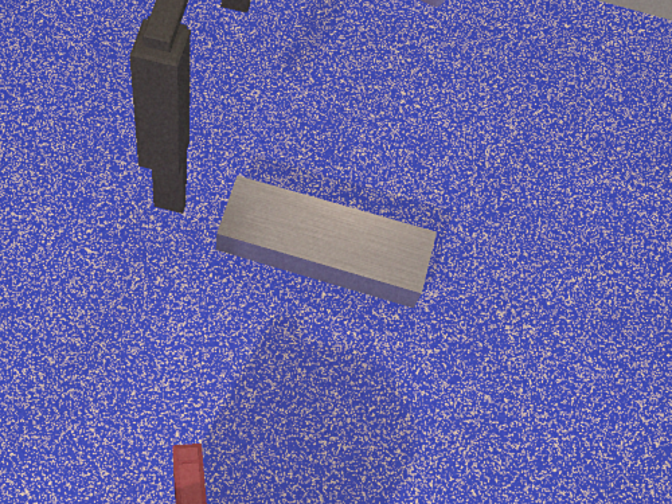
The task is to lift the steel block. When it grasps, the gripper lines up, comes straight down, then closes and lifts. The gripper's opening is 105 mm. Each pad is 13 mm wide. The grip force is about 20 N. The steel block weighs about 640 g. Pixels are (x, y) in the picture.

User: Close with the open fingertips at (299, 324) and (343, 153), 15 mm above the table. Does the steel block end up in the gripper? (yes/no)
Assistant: yes
